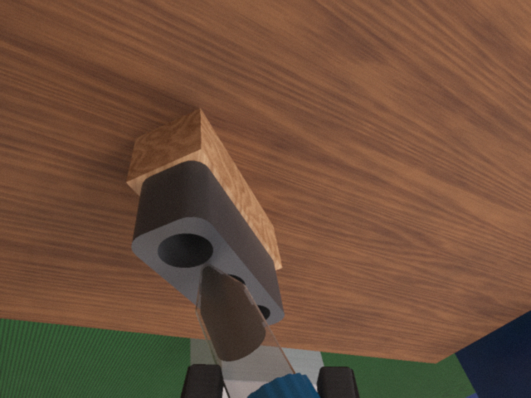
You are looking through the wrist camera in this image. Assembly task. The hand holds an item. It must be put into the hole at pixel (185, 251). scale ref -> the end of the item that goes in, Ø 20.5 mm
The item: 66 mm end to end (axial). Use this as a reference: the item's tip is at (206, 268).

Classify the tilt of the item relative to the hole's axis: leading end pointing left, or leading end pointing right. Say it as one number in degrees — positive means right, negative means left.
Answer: -17
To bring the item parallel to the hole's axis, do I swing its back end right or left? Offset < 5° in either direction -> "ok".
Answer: Left
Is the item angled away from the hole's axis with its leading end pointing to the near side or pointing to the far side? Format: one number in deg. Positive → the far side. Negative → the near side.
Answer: 10
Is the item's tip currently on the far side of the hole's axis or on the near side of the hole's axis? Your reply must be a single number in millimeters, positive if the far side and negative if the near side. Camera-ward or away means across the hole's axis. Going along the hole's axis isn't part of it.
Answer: 9.2
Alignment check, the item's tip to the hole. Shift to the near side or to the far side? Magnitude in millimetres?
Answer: Near side, 9.2 mm
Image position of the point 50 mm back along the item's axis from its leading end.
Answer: (259, 379)
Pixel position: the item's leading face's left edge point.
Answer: (200, 270)
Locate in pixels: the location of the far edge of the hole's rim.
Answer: (186, 267)
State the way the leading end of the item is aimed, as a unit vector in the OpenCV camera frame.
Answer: [-0.44, -0.52, 0.73]
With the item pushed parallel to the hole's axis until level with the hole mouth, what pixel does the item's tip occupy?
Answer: (206, 265)
